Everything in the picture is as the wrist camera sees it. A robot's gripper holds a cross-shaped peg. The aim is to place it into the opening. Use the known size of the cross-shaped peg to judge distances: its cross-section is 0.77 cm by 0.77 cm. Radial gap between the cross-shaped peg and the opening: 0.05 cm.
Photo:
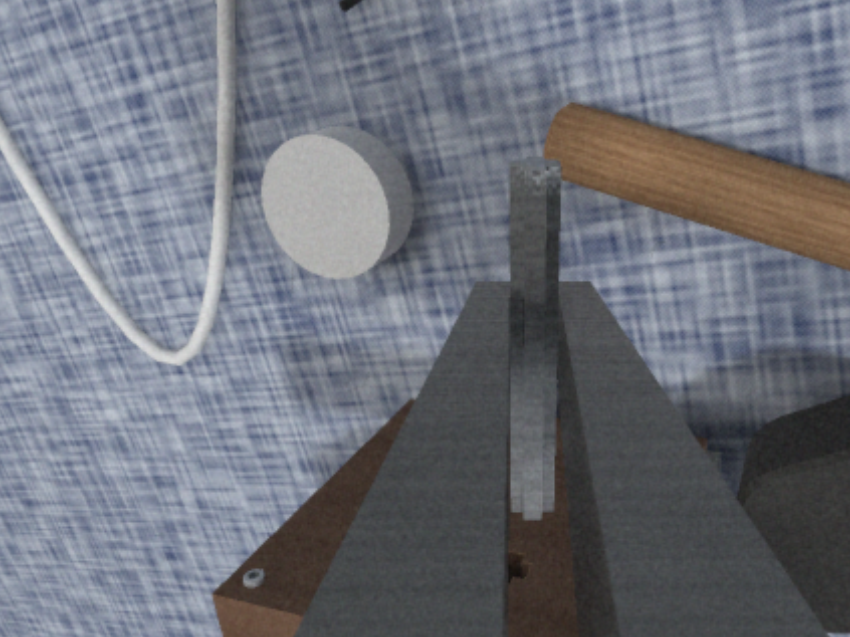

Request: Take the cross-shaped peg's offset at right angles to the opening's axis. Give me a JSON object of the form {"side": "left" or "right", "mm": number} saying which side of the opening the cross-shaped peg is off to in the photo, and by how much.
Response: {"side": "right", "mm": 5.5}
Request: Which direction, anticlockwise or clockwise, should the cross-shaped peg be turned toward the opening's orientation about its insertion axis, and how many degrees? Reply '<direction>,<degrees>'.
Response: clockwise,21
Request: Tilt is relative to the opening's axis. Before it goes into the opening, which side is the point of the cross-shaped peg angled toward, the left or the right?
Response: It's angled toward the left.
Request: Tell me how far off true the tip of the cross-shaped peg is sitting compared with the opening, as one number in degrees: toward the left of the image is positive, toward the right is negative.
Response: 3°
